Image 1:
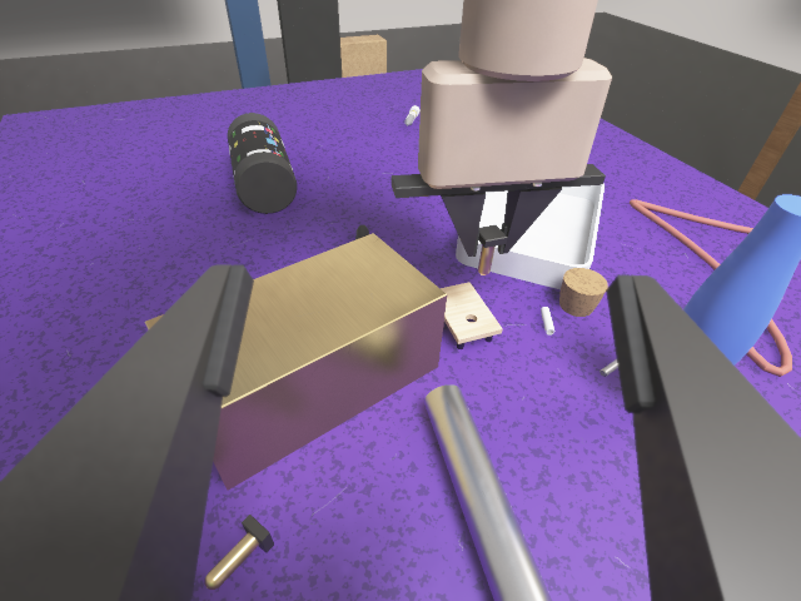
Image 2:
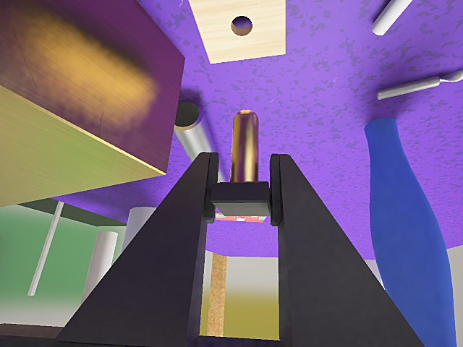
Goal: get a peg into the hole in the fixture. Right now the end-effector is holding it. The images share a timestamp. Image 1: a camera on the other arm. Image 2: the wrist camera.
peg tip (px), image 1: (483, 274)
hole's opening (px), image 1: (471, 318)
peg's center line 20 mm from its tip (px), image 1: (488, 248)
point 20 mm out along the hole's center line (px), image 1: (475, 296)
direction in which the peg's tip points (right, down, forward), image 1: [-0.03, 0.73, 0.68]
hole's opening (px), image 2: (241, 26)
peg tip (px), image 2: (246, 112)
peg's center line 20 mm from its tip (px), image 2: (244, 170)
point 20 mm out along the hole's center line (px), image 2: (239, 66)
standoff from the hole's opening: 39 mm
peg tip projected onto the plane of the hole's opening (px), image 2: (248, 26)
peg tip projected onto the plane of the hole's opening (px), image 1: (475, 318)
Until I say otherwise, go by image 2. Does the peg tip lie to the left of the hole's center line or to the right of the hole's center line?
right
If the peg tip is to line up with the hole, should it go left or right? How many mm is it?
3 mm left
